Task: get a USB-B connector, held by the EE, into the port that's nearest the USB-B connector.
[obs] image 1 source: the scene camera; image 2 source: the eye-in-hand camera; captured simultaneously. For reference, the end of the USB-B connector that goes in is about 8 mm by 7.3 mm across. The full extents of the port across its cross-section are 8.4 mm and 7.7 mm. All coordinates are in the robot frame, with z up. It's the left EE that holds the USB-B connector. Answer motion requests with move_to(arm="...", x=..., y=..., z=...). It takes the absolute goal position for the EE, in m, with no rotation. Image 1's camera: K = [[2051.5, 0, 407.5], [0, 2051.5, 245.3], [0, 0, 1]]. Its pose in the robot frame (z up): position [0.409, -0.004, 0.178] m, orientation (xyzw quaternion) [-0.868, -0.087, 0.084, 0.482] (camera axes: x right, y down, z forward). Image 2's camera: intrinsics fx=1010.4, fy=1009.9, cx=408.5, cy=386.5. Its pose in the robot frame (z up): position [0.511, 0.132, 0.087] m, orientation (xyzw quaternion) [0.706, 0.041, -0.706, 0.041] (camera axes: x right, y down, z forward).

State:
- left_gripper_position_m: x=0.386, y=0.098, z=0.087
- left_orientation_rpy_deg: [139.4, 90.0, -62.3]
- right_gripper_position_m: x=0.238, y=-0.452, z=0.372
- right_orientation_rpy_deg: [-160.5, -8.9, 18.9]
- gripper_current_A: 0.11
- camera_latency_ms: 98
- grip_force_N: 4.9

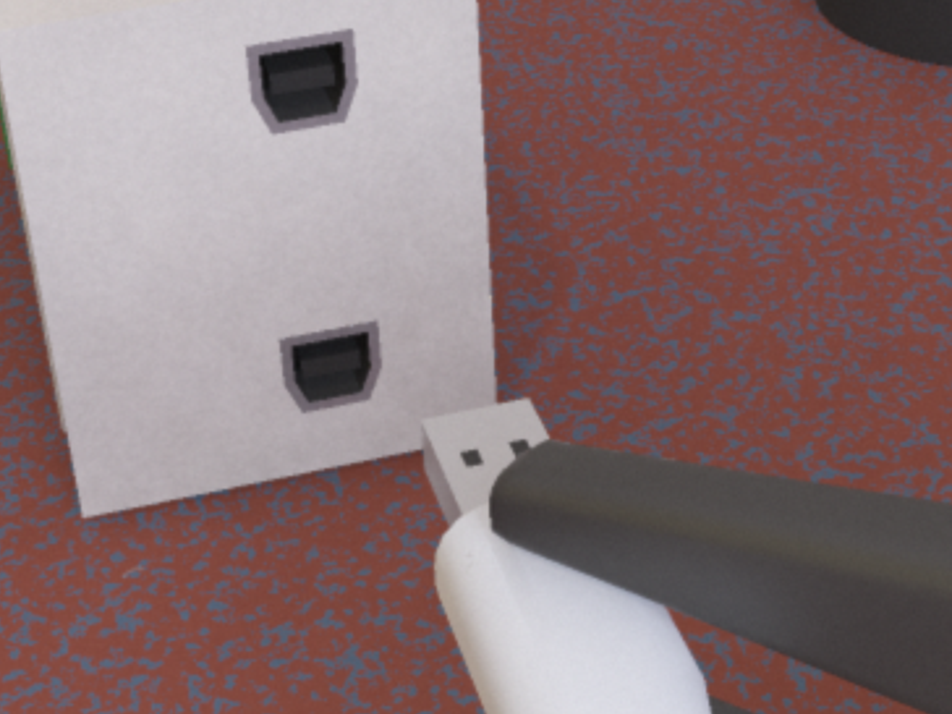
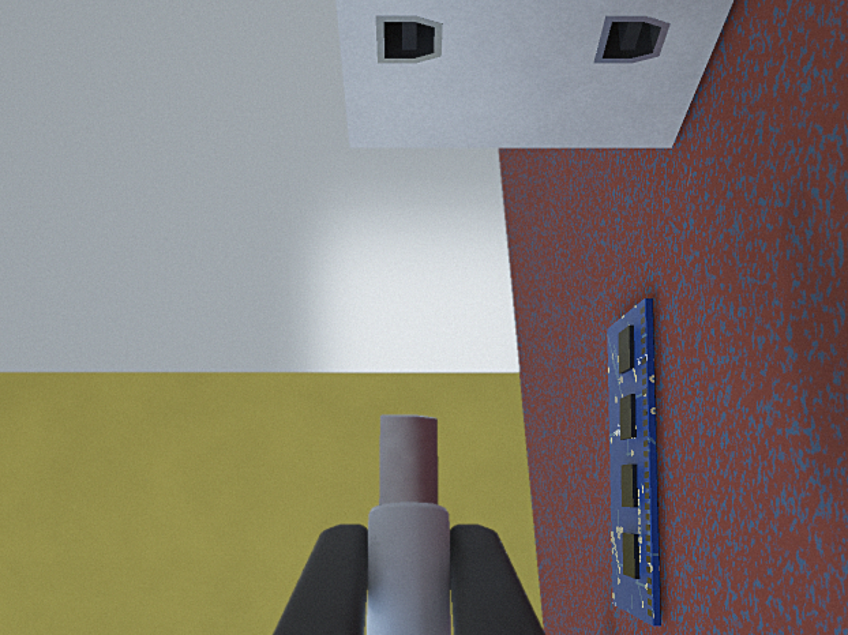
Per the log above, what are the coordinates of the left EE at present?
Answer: x=0.386, y=0.098, z=0.087
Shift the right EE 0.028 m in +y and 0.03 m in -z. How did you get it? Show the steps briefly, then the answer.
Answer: Now at x=0.238, y=-0.452, z=0.372
Move by x=0.000, y=0.028, z=-0.030
x: 0.238 + 0.000 = 0.238
y: -0.452 + 0.028 = -0.424
z: 0.372 - 0.030 = 0.342
Answer: move_to(arm="right", x=0.238, y=-0.424, z=0.342)
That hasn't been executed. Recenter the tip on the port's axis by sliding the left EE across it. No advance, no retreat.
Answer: move_to(arm="left", x=0.386, y=0.098, z=0.087)
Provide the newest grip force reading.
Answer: 4.9 N
